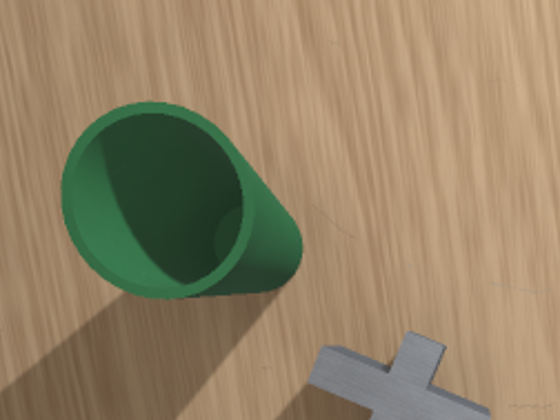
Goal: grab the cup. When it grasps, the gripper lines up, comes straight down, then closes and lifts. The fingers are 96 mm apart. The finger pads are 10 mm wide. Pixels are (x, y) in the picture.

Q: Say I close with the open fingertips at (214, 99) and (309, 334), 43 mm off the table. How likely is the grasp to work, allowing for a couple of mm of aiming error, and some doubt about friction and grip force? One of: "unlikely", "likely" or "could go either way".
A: could go either way
